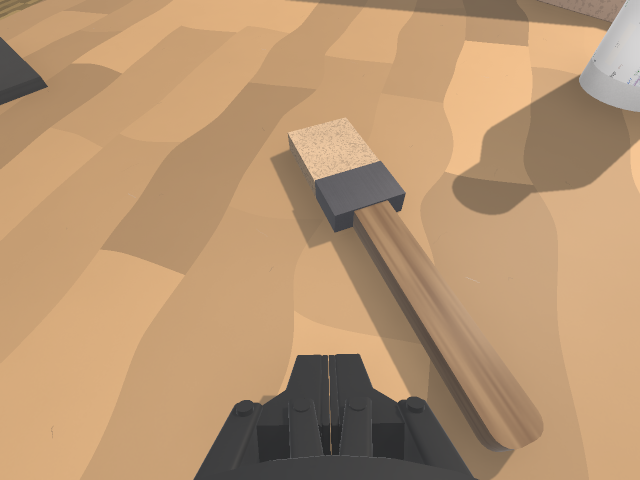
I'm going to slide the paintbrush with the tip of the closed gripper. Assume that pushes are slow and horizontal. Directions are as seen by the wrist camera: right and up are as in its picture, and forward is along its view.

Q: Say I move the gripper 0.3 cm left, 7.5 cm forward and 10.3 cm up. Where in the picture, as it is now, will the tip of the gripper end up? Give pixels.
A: (320, 146)

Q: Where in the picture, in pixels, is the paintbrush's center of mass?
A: (372, 217)

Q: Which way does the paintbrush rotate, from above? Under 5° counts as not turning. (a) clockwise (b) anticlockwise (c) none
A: a

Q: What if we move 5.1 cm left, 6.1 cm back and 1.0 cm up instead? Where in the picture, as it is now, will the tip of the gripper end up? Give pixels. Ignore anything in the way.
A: (30, 463)
